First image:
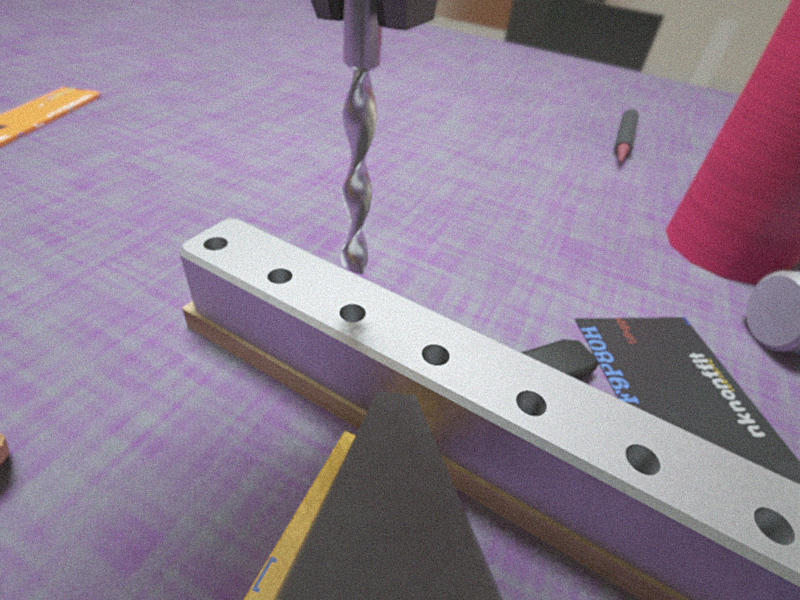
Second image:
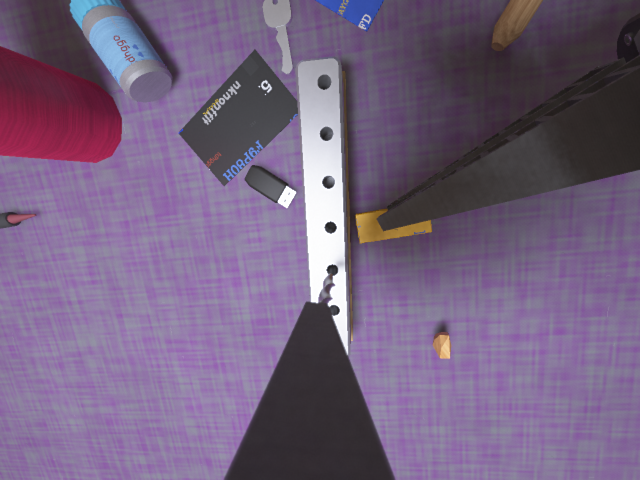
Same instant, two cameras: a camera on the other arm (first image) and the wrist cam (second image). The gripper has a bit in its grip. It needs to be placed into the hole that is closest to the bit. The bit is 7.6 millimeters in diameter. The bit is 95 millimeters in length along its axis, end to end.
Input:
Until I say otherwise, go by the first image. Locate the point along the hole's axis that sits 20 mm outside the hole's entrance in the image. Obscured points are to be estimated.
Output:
[354, 260]
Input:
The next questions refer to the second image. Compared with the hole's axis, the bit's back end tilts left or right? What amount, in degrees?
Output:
0°
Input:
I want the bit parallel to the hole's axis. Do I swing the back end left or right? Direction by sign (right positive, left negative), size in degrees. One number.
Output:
0
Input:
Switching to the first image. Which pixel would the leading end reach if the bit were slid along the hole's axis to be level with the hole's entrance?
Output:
[352, 313]
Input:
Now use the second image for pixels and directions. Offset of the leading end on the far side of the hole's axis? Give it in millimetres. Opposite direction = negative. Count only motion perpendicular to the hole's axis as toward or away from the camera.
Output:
0
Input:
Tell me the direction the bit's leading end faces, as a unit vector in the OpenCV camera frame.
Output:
[0.13, -0.20, 0.97]
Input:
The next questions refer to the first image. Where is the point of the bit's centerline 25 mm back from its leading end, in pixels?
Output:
[356, 187]
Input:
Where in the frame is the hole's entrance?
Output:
[352, 312]
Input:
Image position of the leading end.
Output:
[353, 267]
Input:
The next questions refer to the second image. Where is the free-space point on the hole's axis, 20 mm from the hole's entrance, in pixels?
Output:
[329, 280]
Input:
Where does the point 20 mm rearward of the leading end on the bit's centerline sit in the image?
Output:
[327, 291]
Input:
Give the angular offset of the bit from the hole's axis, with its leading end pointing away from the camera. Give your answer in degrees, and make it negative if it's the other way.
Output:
0
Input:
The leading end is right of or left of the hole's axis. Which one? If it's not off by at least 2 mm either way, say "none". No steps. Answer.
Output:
none
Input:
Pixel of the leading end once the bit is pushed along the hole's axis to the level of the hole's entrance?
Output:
[332, 270]
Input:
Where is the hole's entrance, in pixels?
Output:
[332, 270]
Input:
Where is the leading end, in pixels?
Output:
[330, 279]
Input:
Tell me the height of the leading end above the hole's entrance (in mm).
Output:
18
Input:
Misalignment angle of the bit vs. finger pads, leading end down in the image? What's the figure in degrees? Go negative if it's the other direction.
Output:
+7
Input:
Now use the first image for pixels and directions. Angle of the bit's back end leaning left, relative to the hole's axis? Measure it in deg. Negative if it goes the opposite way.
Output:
0
